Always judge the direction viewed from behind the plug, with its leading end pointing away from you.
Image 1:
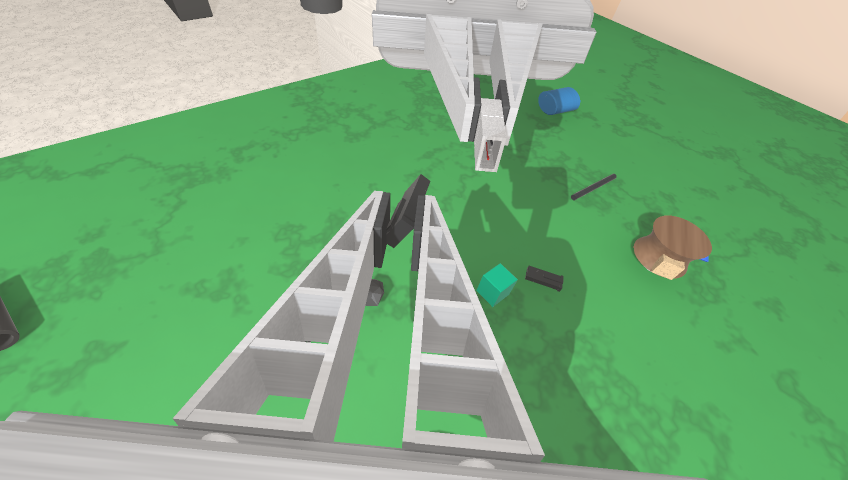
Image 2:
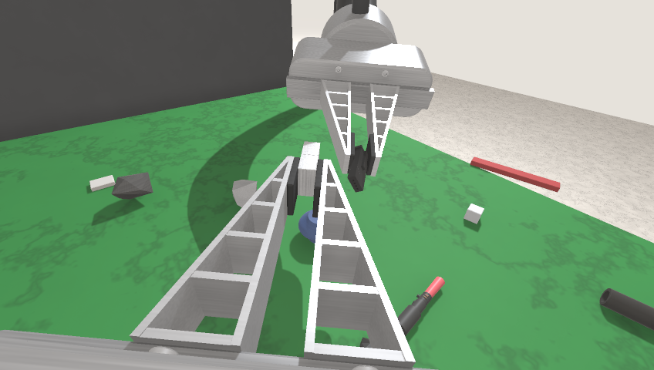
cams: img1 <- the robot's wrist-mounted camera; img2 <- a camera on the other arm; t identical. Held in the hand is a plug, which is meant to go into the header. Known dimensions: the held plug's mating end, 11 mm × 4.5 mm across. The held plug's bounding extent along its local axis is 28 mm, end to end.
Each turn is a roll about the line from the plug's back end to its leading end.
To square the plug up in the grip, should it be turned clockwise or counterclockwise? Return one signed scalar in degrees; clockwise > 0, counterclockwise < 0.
-31
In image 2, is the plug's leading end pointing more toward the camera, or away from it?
Toward
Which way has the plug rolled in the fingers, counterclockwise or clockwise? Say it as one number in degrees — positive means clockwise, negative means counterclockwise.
31
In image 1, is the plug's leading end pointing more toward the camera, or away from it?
Away
